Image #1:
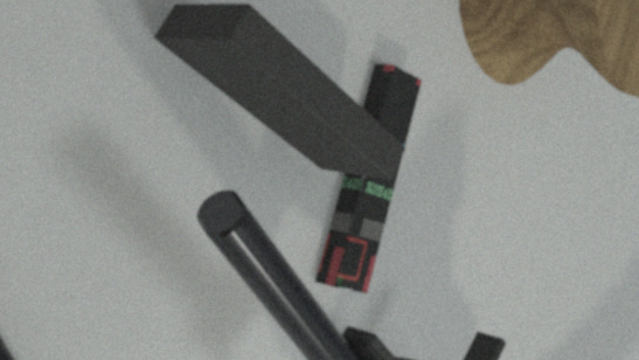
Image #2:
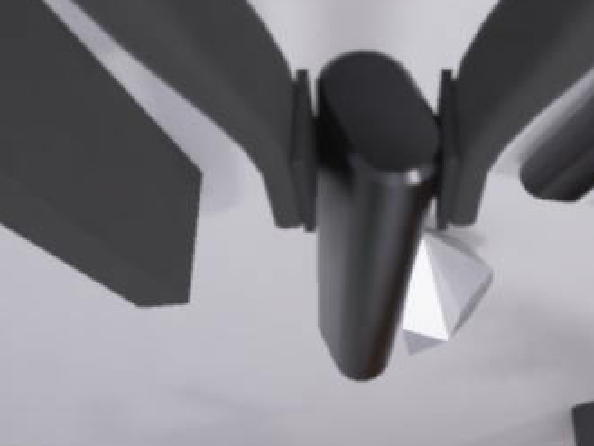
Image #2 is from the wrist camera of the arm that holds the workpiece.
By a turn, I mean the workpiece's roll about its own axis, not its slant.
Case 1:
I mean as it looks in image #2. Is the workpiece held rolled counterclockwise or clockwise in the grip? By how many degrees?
26 degrees counterclockwise
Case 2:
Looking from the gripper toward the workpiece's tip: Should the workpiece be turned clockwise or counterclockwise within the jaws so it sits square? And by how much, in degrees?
26 degrees clockwise
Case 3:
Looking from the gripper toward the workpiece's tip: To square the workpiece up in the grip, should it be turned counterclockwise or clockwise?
Clockwise
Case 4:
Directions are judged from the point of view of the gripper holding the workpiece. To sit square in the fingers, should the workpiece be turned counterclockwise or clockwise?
Clockwise
